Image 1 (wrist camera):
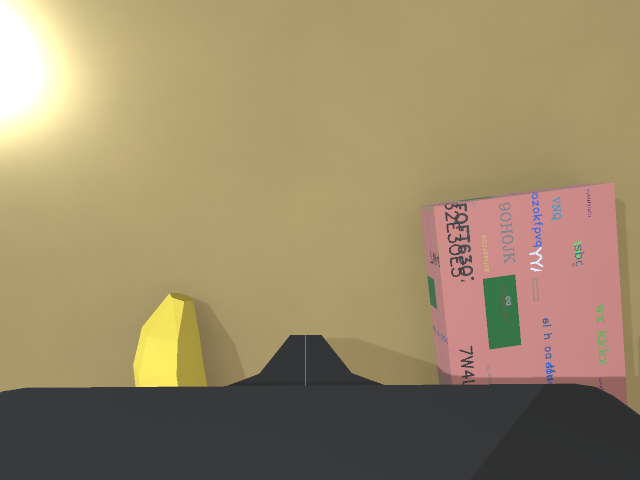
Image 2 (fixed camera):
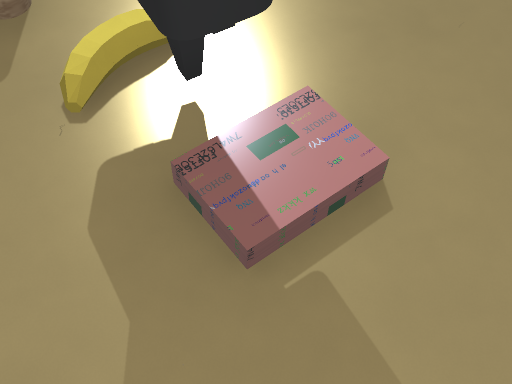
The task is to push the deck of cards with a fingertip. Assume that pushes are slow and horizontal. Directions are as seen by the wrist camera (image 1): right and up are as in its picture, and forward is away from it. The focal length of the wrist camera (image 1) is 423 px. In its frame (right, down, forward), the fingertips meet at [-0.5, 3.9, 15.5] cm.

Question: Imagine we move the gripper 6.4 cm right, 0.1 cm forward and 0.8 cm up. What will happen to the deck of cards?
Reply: It slides along with almost no turn.
